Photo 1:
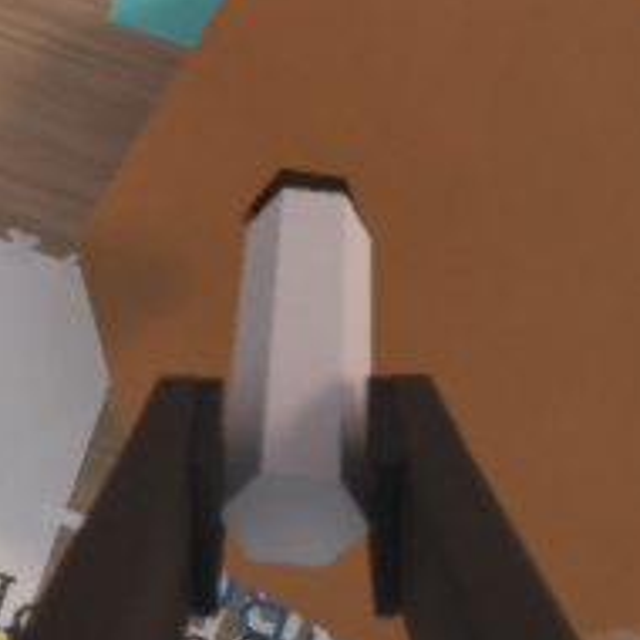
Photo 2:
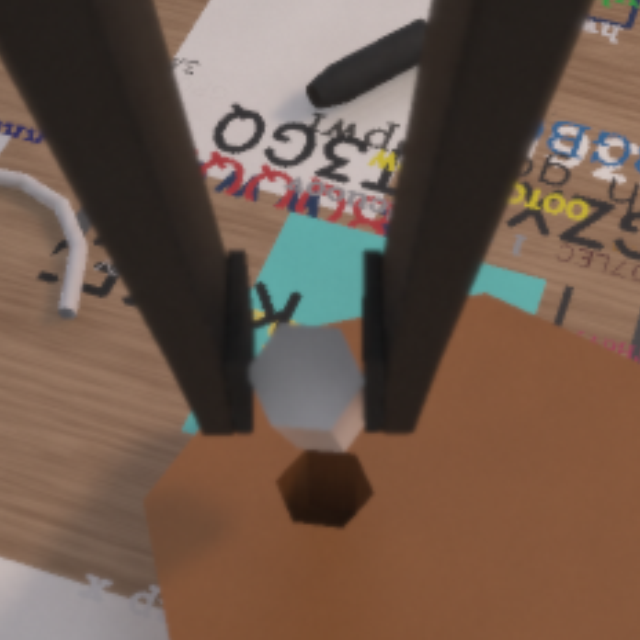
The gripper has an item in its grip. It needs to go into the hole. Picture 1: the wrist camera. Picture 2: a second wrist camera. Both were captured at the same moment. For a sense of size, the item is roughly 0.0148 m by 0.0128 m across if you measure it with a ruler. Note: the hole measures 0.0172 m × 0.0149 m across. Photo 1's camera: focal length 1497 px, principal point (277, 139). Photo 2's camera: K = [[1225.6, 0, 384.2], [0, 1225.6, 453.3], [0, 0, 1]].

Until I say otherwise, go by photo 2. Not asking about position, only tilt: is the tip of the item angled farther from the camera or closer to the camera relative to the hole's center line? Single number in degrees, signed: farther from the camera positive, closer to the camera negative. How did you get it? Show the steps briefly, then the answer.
If it were straight, the item would be seen about 34° from end-on
It's seen about 6° from end-on
Its tail end leans 34 - 6 = 28° closer to the camera, so its tip points farther from the camera
So: 28
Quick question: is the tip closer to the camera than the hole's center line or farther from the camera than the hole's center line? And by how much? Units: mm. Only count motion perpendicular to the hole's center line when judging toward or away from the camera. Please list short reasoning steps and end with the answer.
Tip at (325, 410), hole at (324, 487)
Gap along the axis ≈ 19.1 mm
Pushed straight in, it lands at (327, 471)
Its miss has a component of 15.6 px farther from the camera
Scale that way ≈ 5.02 px/mm
Offset = 15.6 / 5.02 = 3.1 mm
So: Farther, 3.1 mm
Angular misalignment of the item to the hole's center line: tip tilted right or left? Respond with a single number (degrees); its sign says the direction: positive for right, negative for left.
3
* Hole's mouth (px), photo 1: (304, 227)
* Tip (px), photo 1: (308, 233)
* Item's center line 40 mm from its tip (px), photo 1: (295, 493)
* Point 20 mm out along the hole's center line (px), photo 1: (305, 260)
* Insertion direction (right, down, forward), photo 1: [0.01, -0.14, 0.99]
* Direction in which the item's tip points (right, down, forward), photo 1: [0.05, -0.59, 0.81]
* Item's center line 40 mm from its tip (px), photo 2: (307, 379)
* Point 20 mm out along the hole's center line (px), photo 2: (322, 423)
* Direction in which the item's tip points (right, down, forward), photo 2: [0.01, 0.06, 1.00]
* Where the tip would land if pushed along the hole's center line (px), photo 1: (307, 204)
